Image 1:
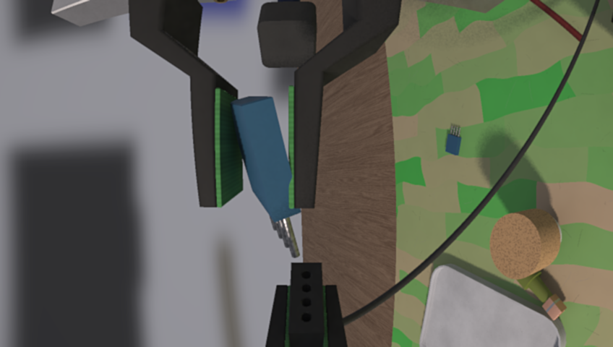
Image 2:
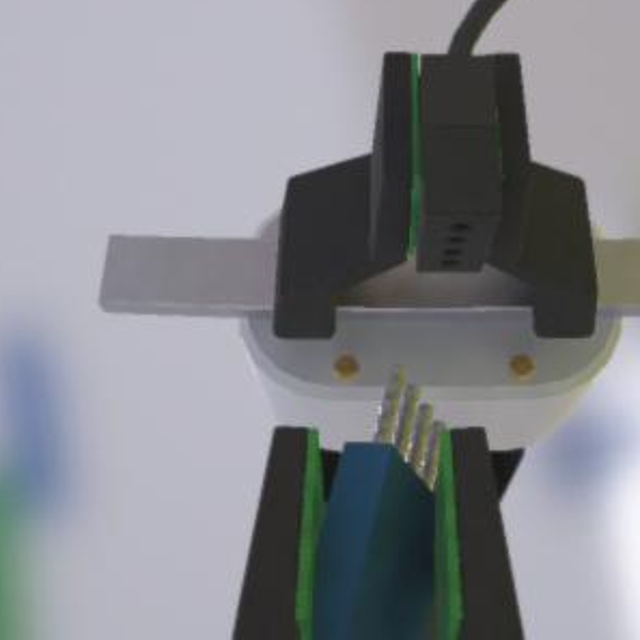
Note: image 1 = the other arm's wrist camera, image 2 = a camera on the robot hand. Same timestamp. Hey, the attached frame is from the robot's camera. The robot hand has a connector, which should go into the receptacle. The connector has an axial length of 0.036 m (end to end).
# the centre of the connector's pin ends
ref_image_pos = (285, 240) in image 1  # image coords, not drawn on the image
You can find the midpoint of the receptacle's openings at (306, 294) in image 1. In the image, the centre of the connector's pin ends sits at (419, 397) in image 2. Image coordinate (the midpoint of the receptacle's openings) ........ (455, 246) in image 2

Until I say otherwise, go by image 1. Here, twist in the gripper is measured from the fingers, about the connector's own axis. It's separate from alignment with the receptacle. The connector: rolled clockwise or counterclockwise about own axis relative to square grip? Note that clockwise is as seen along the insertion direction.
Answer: Counterclockwise
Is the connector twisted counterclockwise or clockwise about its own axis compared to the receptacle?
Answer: Counterclockwise
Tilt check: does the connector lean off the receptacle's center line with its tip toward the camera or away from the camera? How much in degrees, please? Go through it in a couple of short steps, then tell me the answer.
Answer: If it were straight, the connector would be seen about 40° from end-on
It's seen about 58° from end-on
Its rear end leans 58 - 40 = 18° away from the camera, so its tip points toward the camera
Final answer: Toward, 18°
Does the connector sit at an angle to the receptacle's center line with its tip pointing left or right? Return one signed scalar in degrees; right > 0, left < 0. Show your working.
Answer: Tip at (285, 240)
30 mm back along its center line: (253, 126)
If it were straight, that would be at (278, 138)
The difference has a component of 28.4 px left
At about 4.85 px/mm, that's 28.4 / 4.85 = 5.9 mm
Its rear end leans asin(5.9 / 30) = 11° that way, so its tip points right
Final answer: 11
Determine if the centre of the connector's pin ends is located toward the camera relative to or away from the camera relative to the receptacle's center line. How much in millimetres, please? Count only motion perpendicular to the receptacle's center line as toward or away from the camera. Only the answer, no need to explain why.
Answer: Away, 3.6 mm
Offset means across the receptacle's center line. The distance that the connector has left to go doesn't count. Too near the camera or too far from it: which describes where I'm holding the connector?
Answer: Too far from it.
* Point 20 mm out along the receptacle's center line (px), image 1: (306, 256)
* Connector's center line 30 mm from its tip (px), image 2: (368, 618)
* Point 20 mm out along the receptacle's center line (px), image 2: (458, 386)
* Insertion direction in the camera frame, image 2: [0.01, -0.89, 0.45]
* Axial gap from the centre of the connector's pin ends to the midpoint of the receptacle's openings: 22.0 mm
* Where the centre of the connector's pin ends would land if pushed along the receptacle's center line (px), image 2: (418, 238)
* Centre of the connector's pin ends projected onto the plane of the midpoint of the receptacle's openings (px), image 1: (289, 285)
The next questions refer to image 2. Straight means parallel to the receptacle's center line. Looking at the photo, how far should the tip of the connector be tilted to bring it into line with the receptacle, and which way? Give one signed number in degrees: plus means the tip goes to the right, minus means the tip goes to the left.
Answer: -11°
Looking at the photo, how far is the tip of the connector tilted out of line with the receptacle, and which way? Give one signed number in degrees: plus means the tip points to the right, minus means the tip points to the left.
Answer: 11°
